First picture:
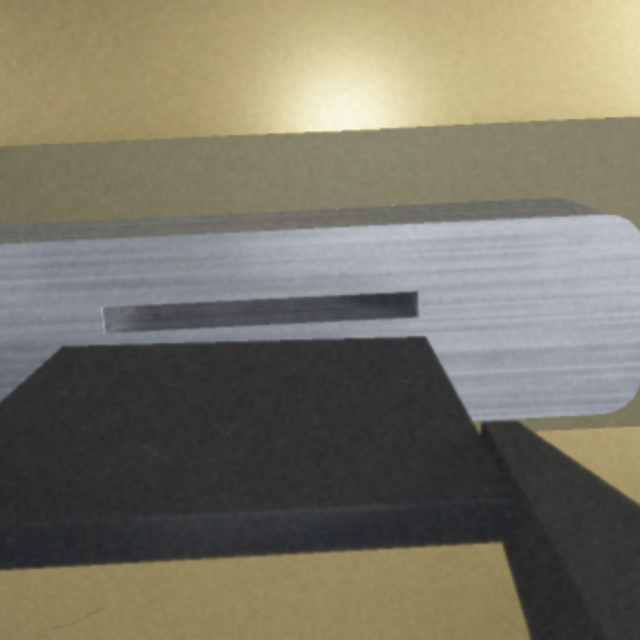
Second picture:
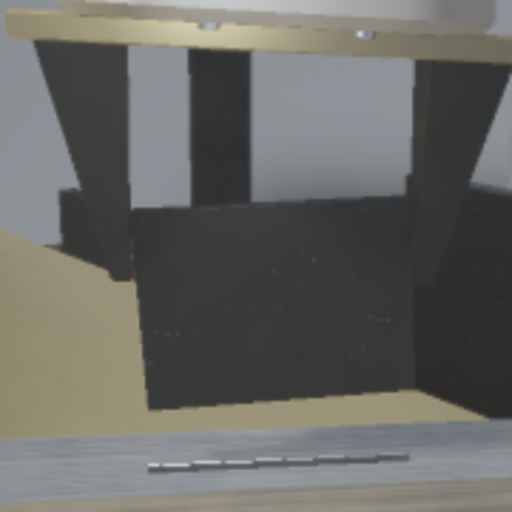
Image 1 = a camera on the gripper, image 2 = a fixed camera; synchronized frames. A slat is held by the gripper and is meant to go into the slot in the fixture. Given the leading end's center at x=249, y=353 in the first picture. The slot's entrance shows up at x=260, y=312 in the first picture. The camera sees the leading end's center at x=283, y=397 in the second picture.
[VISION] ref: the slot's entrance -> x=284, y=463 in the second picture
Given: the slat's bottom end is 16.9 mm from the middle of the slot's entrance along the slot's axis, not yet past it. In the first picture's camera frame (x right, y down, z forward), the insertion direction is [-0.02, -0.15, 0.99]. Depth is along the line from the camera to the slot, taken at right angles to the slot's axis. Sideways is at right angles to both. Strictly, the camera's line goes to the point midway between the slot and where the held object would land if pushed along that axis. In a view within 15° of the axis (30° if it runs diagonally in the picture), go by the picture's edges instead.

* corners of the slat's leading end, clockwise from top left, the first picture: x=63, y=345, x=425, y=335, x=425, y=361, x=65, y=372
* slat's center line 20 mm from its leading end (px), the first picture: x=235, y=403
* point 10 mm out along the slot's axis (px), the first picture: x=253, y=328
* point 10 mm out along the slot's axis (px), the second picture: x=284, y=426
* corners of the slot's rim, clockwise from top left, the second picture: x=147, y=465, x=410, y=453, x=415, y=460, x=149, y=473
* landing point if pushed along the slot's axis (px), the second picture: x=282, y=459
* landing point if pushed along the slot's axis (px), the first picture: x=261, y=323

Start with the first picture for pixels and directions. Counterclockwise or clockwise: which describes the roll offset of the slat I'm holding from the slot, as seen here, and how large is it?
Clockwise, 2.7°.

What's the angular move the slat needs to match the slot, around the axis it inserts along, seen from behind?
2.7 degrees counterclockwise

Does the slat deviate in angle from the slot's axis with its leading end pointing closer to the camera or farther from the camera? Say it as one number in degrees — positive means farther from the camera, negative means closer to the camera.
+1.4

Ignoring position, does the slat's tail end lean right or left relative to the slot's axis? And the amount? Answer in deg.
3.2° right

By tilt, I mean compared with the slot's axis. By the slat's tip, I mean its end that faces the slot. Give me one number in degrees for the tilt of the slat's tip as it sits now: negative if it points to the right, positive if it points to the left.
+3.2°

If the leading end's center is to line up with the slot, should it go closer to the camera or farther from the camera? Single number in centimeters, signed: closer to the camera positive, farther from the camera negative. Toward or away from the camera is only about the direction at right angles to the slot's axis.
+0.2

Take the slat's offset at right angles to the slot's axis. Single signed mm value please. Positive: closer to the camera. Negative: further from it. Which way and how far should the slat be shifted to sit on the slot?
2

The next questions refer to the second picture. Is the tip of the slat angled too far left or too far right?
Too far right

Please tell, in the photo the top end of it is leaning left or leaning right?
left
